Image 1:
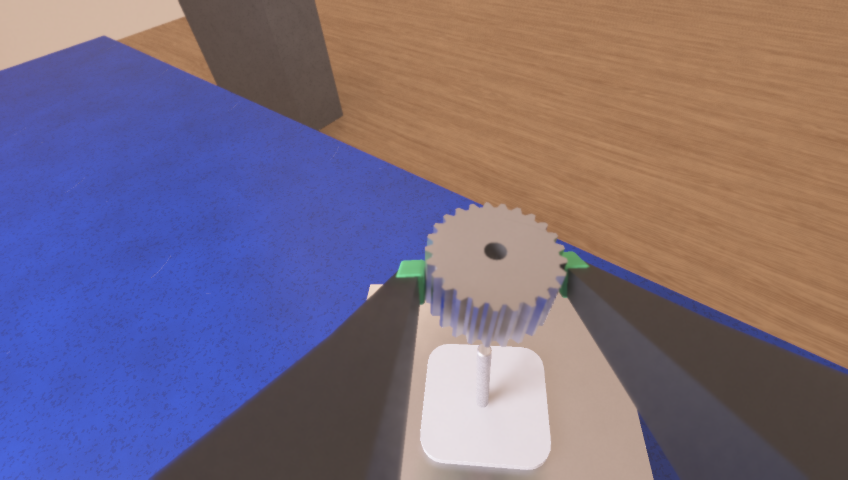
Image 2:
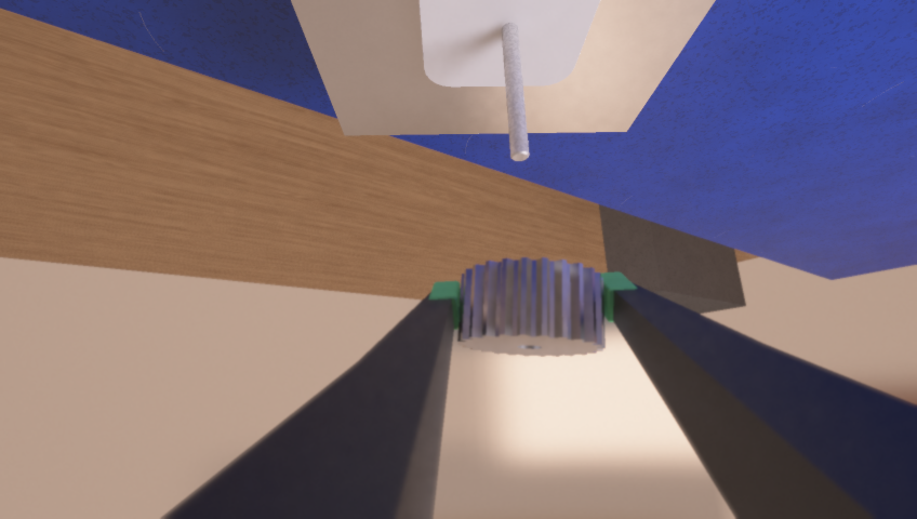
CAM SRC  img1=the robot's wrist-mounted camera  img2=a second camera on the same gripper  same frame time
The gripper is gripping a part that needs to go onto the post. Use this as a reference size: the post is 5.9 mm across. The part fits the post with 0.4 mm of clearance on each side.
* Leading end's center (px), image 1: (487, 290)
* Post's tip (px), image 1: (484, 349)
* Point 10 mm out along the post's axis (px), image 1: (484, 336)
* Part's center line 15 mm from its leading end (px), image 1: (493, 261)
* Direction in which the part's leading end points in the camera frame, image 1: [-0.02, 0.65, 0.76]
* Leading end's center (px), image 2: (530, 280)
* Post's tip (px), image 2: (520, 157)
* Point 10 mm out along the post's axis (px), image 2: (522, 185)
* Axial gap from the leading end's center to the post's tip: 41.0 mm
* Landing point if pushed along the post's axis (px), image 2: (520, 154)
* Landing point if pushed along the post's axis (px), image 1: (484, 353)
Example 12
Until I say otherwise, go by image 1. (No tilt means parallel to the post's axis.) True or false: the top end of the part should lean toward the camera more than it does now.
False
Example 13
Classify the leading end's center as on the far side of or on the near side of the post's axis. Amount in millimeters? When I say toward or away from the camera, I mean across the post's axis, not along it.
Near side, 1.7 mm
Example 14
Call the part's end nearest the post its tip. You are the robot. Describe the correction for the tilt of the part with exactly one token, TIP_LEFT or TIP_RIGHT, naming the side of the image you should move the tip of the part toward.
TIP_RIGHT
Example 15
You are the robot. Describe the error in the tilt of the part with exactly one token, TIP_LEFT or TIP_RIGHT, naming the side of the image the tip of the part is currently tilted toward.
TIP_LEFT
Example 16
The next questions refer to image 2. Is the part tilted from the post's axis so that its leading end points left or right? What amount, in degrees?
Right, 5°
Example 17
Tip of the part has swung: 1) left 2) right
2
